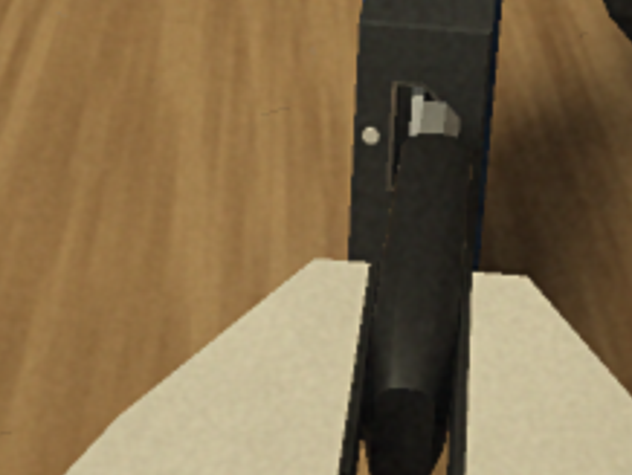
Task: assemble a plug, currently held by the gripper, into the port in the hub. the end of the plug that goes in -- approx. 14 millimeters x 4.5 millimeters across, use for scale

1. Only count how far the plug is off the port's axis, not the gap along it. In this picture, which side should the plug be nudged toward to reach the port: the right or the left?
It should be nudged toward the left.
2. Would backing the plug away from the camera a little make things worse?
No
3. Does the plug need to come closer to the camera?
No.
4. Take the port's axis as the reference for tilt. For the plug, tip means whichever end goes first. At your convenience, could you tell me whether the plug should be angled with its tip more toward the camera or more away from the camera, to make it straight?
Away
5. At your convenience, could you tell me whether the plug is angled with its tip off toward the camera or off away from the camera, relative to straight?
Toward
